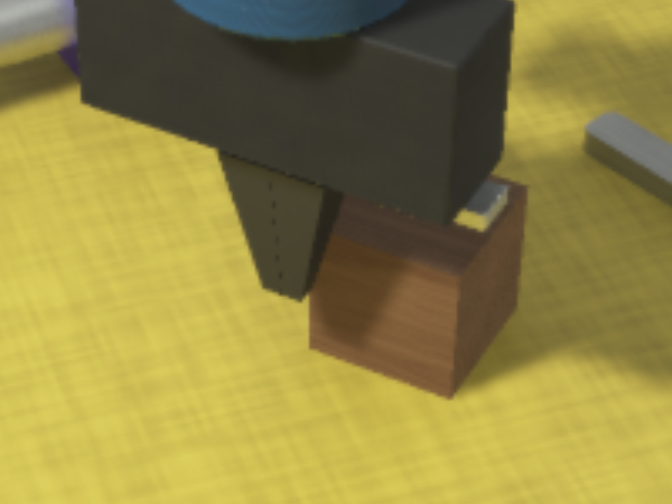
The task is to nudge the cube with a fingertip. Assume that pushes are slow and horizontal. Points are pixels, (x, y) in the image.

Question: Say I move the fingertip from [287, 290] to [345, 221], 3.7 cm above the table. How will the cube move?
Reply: It slides, and turns clockwise by about 25° (seen from above).
